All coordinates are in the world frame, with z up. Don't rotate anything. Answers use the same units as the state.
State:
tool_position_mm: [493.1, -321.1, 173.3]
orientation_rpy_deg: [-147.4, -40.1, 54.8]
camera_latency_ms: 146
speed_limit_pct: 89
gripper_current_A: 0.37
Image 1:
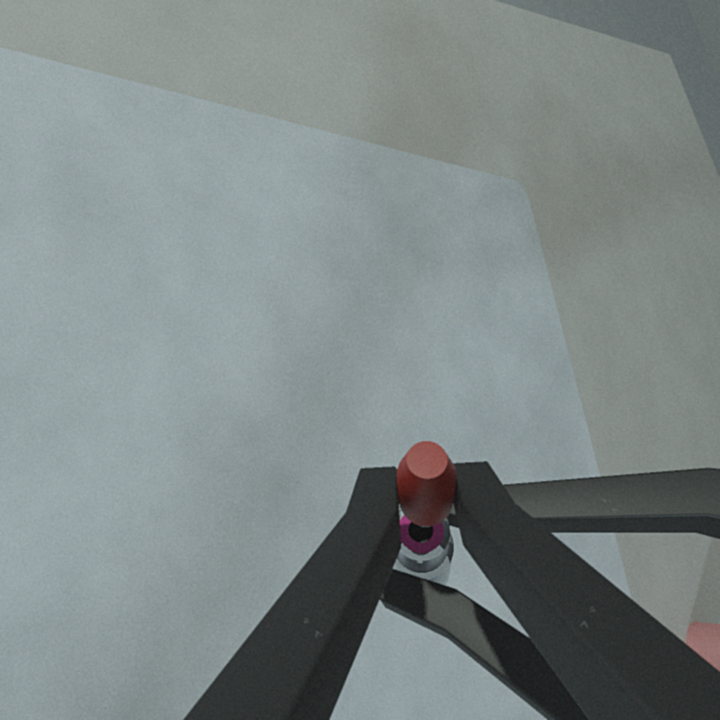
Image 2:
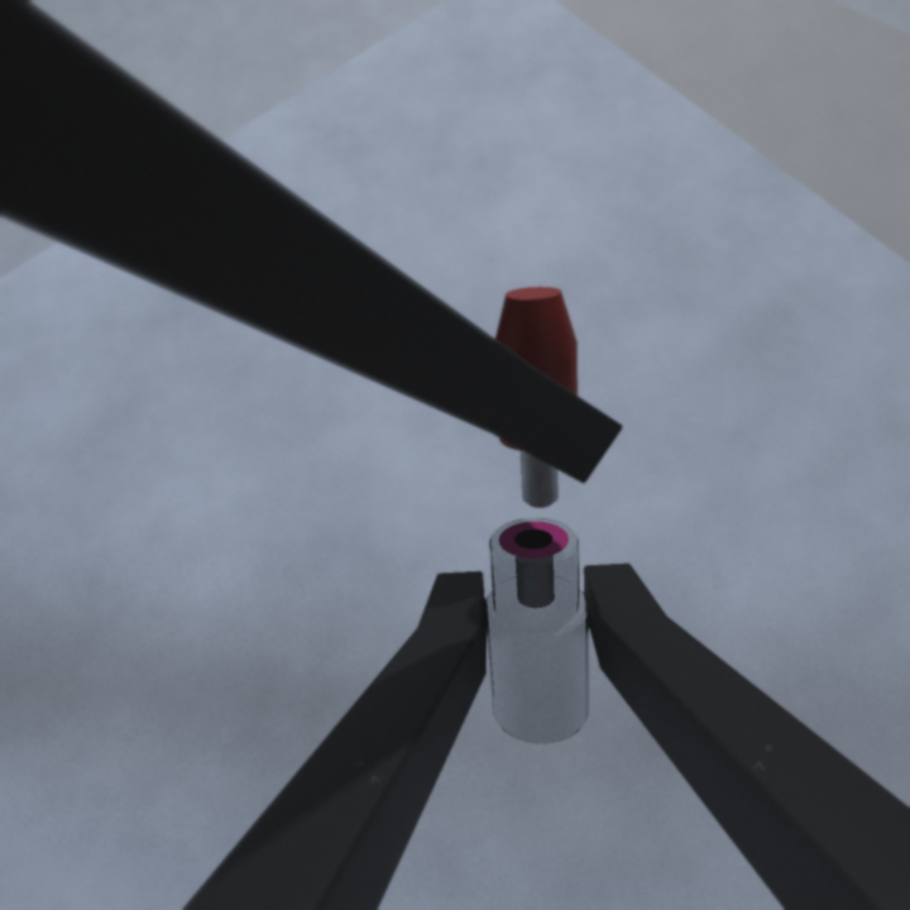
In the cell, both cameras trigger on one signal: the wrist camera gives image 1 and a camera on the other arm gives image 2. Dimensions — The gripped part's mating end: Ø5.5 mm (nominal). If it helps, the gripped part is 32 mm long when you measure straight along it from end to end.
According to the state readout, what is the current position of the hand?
[493.1, -321.1, 173.3]

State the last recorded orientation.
[-147.4, -40.1, 54.8]
